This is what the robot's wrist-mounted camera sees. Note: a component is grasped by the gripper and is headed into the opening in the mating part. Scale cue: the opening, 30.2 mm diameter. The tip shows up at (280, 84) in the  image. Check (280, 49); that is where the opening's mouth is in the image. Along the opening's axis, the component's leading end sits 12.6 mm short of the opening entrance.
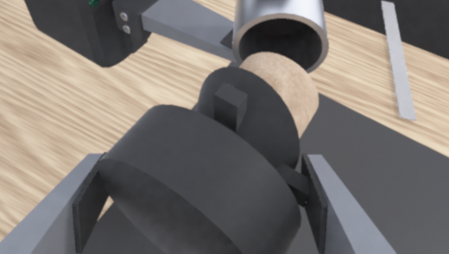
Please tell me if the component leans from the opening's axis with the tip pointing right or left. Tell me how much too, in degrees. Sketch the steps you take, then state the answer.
Tip at (280, 84)
50 mm back along its center line: (195, 202)
If it were straight, that would be at (286, 232)
The difference has a component of 90.1 px left
At about 3.7 px/mm, that's 90.1 / 3.7 = 24.4 mm
Its back end leans asin(24.4 / 50) = 29° that way, so its tip points right
Answer: right, 29 degrees
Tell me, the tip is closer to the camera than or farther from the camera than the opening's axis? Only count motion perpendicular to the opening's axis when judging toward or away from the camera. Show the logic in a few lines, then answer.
Tip at (280, 84), opening at (280, 49)
Gap along the axis ≈ 12.6 mm
Pushed straight in, it lands at (279, 58)
Its miss has a component of 8.6 px farther from the camera
Scale that way ≈ 1.89 px/mm
Offset = 8.6 / 1.89 = 4.6 mm
Answer: farther
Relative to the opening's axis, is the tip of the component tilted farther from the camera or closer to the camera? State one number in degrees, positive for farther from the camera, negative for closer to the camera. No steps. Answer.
4
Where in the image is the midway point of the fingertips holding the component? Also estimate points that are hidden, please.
(205, 172)
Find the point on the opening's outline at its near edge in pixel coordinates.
(278, 18)
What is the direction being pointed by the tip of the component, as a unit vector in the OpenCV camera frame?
[0.54, -0.59, 0.60]
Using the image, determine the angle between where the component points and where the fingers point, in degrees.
45 degrees
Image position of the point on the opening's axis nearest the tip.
(281, 76)
